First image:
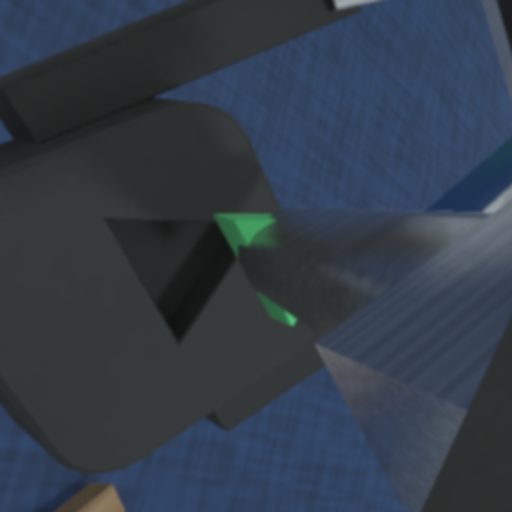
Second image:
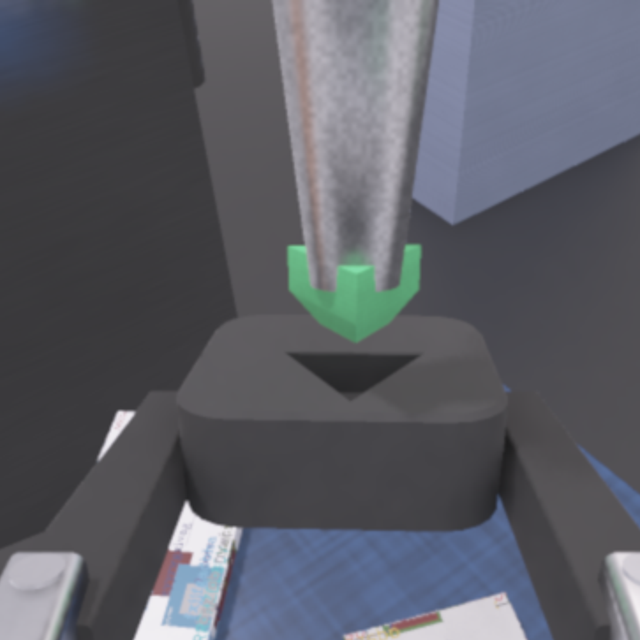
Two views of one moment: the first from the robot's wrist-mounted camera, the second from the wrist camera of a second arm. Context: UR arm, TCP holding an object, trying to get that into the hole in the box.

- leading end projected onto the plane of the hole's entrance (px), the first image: [232, 235]
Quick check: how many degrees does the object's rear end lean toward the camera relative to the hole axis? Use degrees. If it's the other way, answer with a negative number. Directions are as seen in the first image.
-0.2
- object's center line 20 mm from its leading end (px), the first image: [344, 271]
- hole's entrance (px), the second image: [352, 366]
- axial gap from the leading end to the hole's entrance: 7.7 mm
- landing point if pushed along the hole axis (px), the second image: [354, 387]
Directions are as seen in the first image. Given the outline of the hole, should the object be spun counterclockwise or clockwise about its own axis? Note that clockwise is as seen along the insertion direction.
clockwise
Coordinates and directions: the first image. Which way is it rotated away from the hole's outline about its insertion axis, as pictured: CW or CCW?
CCW
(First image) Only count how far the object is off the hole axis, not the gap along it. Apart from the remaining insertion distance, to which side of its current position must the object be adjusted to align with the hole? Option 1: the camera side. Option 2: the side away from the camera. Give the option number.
1
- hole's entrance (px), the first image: [185, 263]
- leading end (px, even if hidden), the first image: [259, 244]
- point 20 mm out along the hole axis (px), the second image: [353, 215]
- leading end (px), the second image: [354, 329]
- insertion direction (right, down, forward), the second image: [0.00, 0.90, 0.43]
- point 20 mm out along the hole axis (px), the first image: [260, 292]
